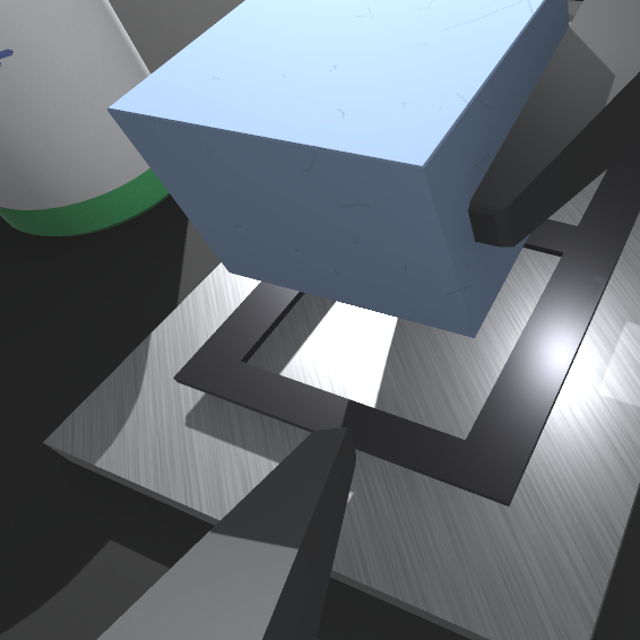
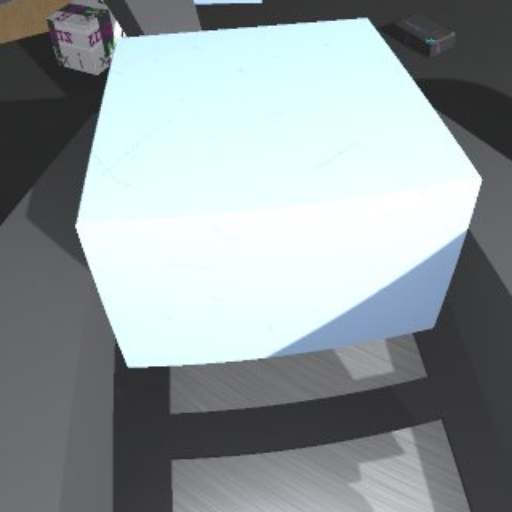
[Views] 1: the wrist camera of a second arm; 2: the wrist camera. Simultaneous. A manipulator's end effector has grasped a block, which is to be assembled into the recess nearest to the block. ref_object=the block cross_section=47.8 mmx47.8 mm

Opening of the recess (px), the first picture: [411, 303]
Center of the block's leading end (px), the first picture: [411, 208]
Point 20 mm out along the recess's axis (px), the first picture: [389, 234]
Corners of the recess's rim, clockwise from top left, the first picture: [372, 204], [563, 252], [465, 440], [240, 360]
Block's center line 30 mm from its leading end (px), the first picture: [358, 53]
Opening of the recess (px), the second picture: [284, 298]
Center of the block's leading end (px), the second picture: [265, 245]
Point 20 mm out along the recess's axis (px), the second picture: [283, 242]
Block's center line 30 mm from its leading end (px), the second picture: [261, 110]
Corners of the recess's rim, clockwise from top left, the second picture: [169, 225], [368, 201], [429, 376], [169, 413]
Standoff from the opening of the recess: 24.5 mm
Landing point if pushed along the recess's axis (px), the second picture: [269, 314]
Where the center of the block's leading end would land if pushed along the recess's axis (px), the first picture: [435, 295]
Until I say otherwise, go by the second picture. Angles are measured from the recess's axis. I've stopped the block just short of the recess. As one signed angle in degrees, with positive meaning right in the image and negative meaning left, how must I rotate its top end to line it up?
-2°
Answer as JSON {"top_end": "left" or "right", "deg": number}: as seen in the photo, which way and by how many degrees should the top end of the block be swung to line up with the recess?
{"top_end": "left", "deg": 2}
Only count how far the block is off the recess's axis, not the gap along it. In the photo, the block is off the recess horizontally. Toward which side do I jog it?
The right side
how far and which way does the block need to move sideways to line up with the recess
3.4 mm right
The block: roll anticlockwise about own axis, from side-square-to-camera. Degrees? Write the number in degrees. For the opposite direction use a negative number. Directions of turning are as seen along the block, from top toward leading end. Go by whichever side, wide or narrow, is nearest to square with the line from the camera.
7
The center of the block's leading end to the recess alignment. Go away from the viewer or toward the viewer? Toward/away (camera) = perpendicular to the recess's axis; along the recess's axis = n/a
Away
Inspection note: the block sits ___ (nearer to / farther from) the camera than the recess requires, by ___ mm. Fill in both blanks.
Nearer to, 4.1 mm
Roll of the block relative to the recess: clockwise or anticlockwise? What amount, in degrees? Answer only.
Anticlockwise, 1°
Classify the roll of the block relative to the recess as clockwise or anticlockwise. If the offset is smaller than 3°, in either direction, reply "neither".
neither
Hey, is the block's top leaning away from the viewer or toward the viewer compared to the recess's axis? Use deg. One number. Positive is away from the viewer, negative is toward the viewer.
3
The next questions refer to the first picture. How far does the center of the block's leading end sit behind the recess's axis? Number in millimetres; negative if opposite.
0.4
